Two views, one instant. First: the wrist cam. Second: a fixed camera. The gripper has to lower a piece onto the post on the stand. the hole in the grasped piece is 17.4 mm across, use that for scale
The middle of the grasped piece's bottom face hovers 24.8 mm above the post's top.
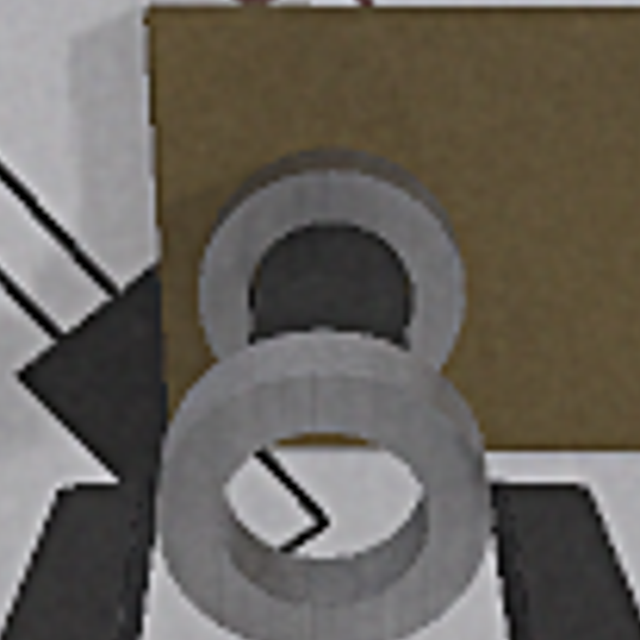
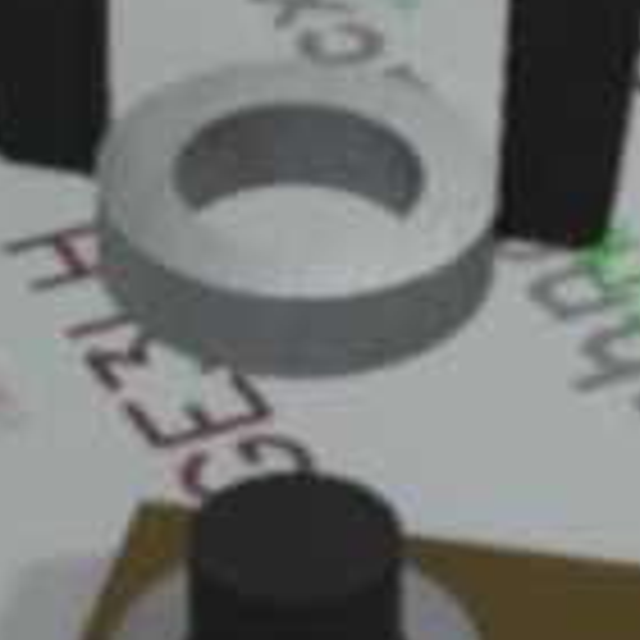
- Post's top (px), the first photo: (328, 350)
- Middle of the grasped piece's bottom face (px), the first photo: (323, 475)
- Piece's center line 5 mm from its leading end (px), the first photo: (323, 507)
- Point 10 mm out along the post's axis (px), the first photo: (326, 396)
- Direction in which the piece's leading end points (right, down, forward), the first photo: [0.00, -0.59, 0.81]
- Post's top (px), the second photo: (295, 534)
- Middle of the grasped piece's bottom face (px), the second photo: (297, 257)
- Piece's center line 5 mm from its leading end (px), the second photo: (298, 201)
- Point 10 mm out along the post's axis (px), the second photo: (295, 426)
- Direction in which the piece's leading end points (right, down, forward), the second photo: [-0.12, 0.78, 0.62]
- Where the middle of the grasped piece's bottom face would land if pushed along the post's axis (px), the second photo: (297, 534)
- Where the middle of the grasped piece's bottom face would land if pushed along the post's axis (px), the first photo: (329, 349)
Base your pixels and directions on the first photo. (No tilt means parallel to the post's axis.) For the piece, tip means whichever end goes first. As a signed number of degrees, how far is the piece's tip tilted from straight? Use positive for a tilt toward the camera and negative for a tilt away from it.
+3°
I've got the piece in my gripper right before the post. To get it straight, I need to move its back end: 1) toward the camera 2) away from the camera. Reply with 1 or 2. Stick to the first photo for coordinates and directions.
1
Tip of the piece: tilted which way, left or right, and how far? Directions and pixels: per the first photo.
2° to the left
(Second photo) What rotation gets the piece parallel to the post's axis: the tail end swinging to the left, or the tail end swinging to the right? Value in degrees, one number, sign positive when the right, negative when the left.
-1
